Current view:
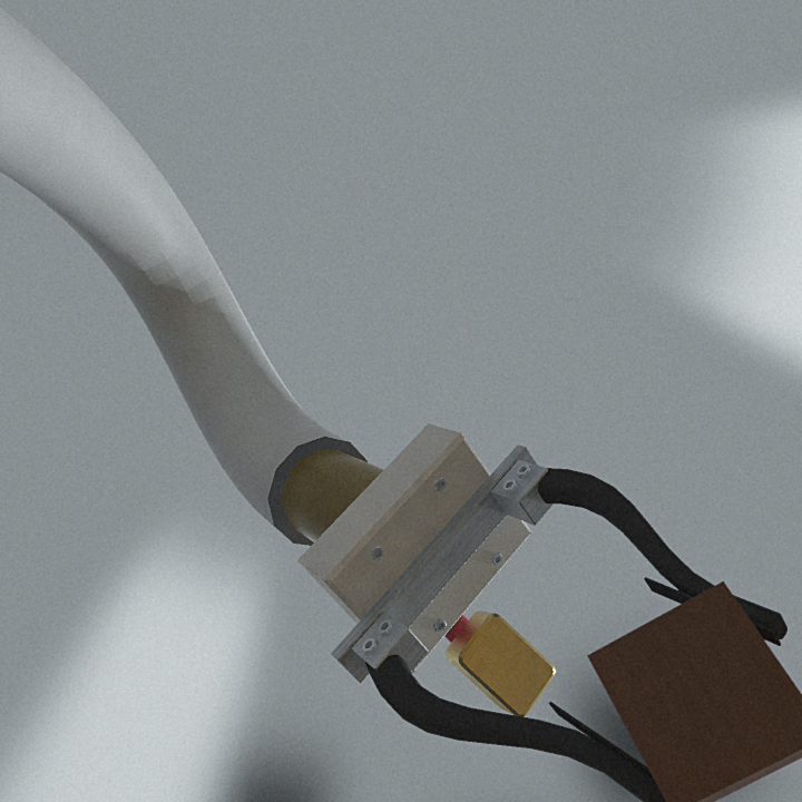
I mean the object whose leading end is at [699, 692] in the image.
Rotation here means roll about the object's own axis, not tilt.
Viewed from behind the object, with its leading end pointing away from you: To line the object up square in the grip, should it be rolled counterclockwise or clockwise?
clockwise
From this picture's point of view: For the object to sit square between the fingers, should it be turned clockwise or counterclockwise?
counterclockwise
